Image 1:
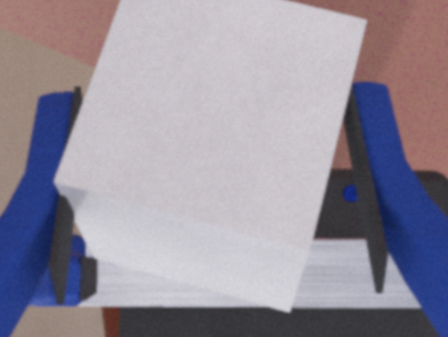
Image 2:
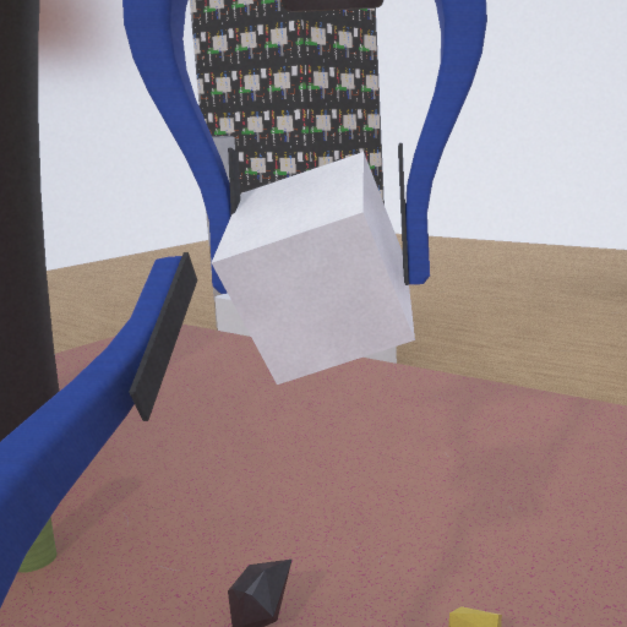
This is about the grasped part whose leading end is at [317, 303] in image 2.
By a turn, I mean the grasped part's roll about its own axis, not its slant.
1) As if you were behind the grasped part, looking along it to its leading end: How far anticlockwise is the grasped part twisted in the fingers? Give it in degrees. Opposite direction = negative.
-17.6
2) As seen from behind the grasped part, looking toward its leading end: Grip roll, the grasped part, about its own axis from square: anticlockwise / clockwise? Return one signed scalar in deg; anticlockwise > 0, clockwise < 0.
-17.6
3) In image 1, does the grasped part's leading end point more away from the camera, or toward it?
away
